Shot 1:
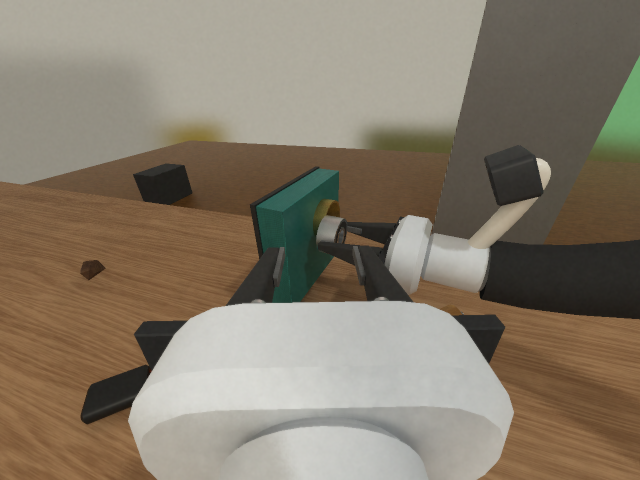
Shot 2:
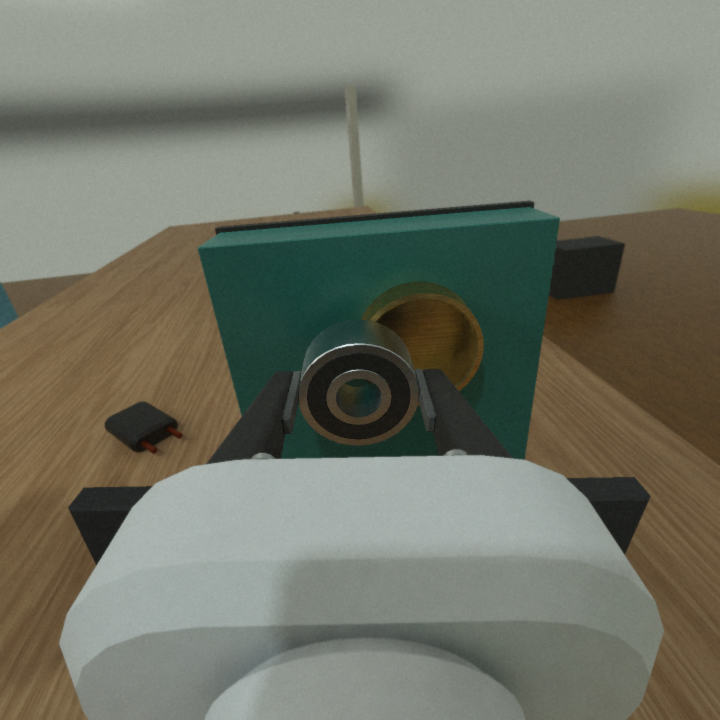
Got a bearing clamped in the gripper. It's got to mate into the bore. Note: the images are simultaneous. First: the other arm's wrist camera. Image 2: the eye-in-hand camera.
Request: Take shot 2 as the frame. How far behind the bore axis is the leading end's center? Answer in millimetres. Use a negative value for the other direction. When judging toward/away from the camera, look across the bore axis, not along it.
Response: 2.1

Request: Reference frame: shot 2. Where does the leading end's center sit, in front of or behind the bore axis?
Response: behind

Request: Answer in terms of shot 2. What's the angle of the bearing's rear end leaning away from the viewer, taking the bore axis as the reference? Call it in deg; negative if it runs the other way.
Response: 1

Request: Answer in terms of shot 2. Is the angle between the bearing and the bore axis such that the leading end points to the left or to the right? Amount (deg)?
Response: left, 1°
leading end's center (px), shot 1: (324, 233)
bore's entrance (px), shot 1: (332, 220)
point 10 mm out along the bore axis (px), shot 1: (341, 222)
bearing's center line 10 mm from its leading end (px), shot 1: (333, 235)
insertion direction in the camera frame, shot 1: [-0.90, -0.21, 0.38]
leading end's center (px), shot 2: (357, 369)
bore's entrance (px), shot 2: (420, 353)
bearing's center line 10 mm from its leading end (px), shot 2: (358, 384)
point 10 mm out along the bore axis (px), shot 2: (424, 367)
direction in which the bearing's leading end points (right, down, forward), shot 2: [-0.03, -0.47, 0.88]
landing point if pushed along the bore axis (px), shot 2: (357, 368)
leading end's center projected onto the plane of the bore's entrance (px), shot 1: (323, 233)

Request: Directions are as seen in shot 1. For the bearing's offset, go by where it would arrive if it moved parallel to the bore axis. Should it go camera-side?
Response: No.

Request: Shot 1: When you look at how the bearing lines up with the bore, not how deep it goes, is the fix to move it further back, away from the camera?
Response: Yes
